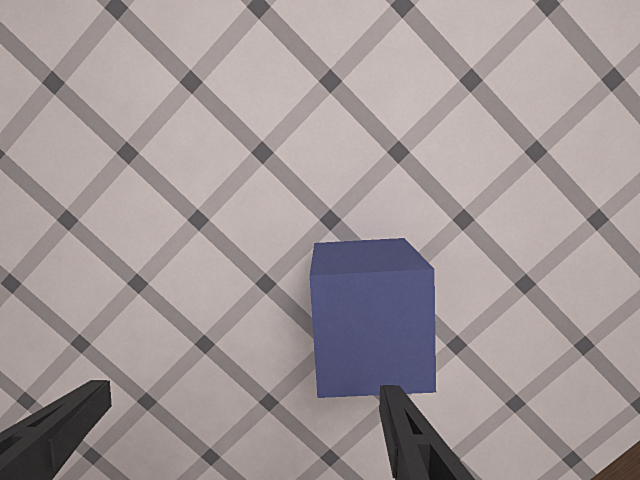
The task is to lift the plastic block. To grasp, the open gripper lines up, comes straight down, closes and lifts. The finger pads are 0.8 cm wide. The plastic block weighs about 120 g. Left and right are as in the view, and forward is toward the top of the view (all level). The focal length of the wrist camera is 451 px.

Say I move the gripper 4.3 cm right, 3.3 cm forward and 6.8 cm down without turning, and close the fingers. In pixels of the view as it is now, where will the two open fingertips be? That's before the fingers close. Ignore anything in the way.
[283, 238] and [465, 240]

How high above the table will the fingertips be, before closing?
3.3 cm

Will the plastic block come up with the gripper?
No.

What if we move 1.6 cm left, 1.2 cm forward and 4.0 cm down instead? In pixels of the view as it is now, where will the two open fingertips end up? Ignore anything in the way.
[115, 307] and [323, 310]

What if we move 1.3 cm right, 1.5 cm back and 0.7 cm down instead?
[167, 426] and [418, 431]

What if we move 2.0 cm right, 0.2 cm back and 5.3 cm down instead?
[223, 330] and [413, 333]

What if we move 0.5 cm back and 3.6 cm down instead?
[159, 353] and [367, 357]
